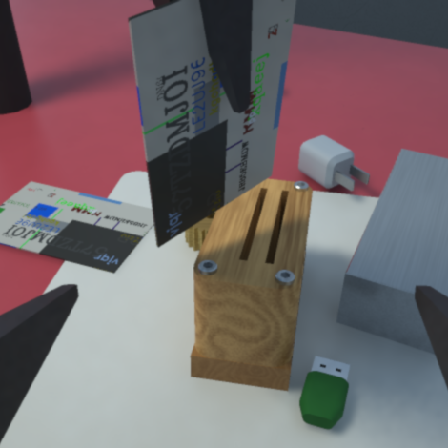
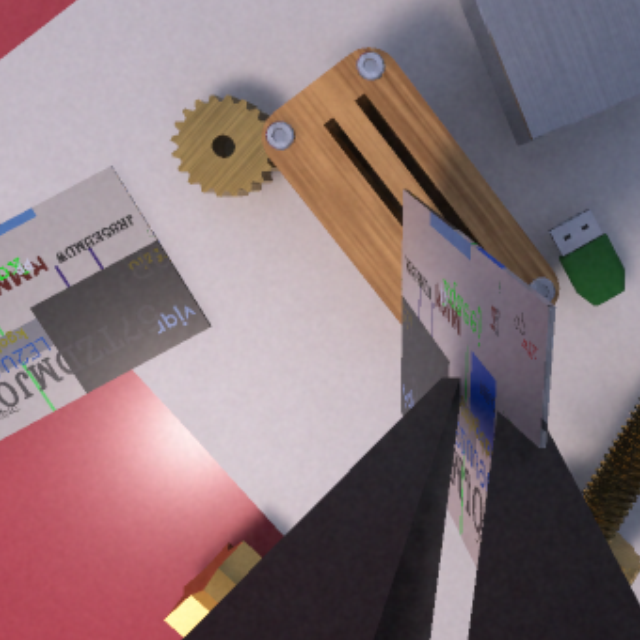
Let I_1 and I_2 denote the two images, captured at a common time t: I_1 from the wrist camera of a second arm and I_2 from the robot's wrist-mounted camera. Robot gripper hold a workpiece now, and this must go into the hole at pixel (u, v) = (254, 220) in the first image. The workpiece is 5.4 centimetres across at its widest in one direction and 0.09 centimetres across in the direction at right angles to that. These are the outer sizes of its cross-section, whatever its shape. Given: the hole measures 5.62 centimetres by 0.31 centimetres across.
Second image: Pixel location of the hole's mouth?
[400, 214]

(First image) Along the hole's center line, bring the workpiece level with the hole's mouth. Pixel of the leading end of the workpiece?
[217, 240]

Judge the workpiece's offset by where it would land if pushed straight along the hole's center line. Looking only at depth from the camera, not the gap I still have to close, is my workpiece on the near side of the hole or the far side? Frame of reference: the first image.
It's on the near side.

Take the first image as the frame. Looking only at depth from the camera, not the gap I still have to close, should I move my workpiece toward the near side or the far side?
Toward the far side.

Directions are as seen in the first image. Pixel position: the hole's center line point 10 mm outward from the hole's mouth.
[256, 198]

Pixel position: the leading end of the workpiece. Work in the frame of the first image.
[217, 209]

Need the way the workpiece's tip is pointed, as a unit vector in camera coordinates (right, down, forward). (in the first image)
[-0.08, 0.60, 0.79]

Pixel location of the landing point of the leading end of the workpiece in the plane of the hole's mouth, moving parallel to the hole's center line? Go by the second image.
[407, 299]

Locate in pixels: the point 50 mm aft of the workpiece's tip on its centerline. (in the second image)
[463, 392]

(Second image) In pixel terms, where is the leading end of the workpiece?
[403, 305]

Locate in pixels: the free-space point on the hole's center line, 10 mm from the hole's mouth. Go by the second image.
[397, 213]

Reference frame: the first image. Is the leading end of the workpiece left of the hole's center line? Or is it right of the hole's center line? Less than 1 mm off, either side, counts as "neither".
left

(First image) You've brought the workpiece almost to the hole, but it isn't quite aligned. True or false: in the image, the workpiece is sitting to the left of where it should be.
True

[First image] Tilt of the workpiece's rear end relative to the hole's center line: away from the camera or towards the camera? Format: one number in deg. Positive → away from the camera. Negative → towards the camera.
-20

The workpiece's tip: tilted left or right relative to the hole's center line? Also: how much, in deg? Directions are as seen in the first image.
left, 1 degree

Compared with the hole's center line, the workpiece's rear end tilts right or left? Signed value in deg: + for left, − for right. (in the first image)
-1

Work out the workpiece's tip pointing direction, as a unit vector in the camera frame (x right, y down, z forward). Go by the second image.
[-0.33, -0.30, 0.90]

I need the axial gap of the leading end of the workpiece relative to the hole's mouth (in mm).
13.9 mm

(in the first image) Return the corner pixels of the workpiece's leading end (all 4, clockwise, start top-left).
[160, 244], [267, 176], [269, 177], [161, 246]

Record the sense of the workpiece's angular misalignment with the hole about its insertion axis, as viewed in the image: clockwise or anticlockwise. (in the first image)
clockwise

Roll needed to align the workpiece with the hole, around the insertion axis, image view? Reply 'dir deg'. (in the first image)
ccw 38

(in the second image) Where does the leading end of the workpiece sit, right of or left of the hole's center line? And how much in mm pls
right, 1.4 mm

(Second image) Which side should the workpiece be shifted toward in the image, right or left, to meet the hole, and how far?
Left, 1.4 mm
